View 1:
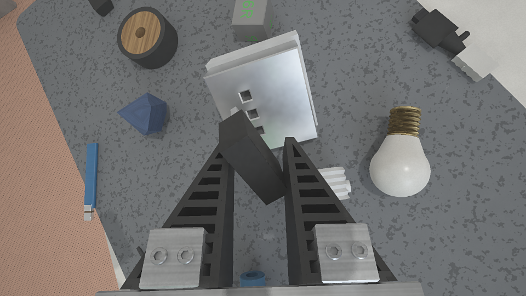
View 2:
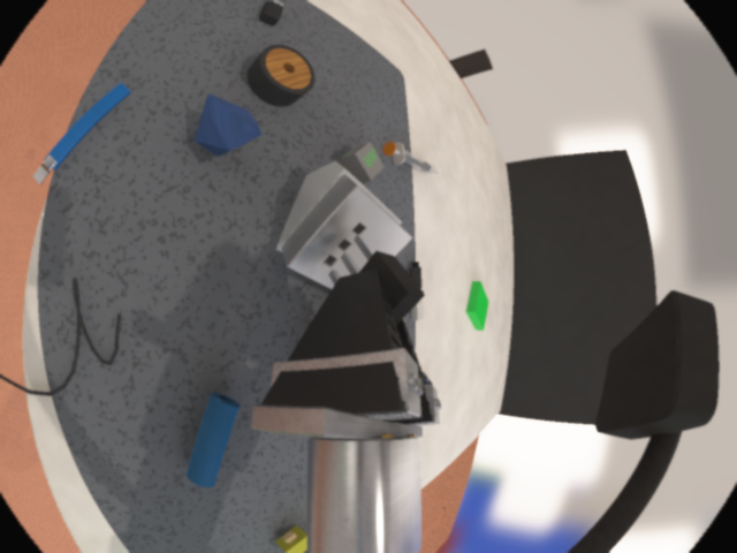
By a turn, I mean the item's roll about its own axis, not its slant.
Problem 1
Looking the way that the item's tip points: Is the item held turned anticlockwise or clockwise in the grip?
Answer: anticlockwise
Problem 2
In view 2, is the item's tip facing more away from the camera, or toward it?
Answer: away
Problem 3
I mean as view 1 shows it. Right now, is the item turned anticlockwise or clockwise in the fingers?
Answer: anticlockwise
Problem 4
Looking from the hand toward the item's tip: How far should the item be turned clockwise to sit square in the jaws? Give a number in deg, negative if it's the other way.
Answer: 30
